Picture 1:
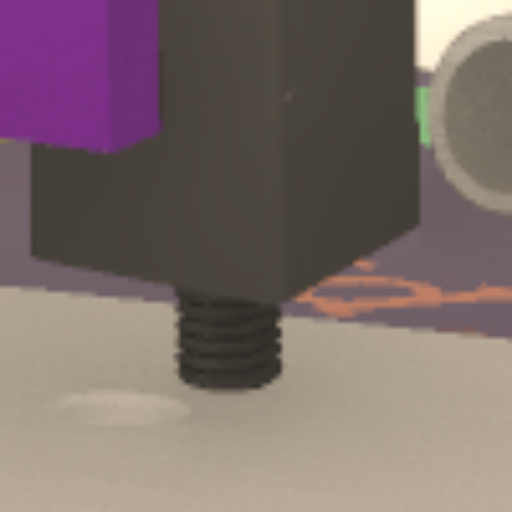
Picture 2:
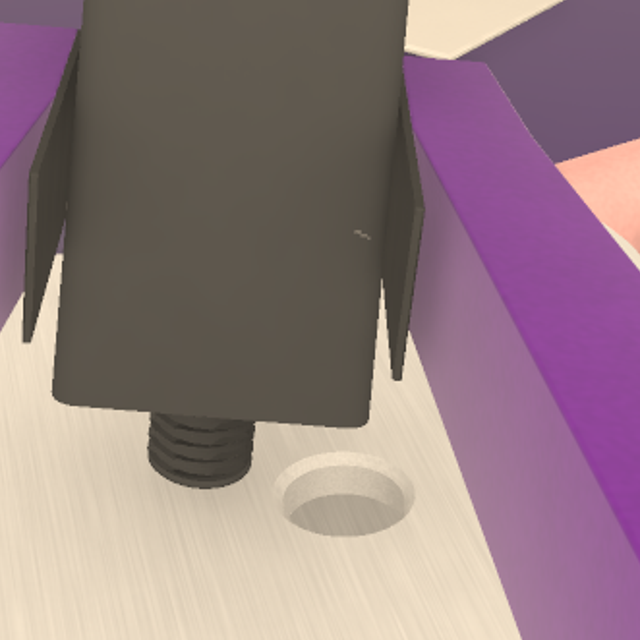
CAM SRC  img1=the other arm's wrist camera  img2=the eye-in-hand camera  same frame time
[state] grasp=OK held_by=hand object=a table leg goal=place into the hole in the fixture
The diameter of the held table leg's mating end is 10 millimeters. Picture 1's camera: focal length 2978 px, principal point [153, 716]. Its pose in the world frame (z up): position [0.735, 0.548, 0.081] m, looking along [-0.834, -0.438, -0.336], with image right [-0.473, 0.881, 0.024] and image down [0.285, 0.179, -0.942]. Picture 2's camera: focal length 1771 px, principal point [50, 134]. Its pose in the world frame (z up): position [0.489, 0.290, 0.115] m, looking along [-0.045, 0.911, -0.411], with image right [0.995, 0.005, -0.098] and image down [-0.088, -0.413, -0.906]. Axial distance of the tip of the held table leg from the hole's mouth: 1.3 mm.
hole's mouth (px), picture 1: [117, 408]
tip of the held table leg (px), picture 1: [229, 374]
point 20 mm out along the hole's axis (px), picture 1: [122, 186]
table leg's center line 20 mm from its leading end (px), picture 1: [227, 164]
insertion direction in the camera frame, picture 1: [-0.02, 0.94, 0.34]
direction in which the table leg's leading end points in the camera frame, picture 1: [0.02, 0.89, 0.46]
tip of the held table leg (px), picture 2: [199, 460]
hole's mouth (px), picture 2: [343, 492]
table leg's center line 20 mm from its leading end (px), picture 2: [215, 269]
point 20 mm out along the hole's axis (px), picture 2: [336, 301]
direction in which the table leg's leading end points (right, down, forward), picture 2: [-0.04, 0.92, 0.39]
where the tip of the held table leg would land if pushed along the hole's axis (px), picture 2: [199, 472]
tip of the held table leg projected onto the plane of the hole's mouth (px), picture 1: [228, 388]
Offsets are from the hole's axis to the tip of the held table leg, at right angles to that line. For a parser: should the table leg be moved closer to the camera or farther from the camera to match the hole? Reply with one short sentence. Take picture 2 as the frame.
It should be moved closer to the camera.
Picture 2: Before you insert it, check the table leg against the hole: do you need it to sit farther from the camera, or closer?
Closer
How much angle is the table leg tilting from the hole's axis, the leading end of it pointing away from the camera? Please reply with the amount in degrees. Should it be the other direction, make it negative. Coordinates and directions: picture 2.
-2
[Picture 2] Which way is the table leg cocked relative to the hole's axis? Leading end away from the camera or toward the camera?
toward
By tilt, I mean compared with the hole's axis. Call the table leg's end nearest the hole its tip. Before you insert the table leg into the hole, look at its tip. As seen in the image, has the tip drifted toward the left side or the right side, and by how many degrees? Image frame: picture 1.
The right side, 2 degrees
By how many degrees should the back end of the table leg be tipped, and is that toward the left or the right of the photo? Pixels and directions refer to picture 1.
2°, toward the right.
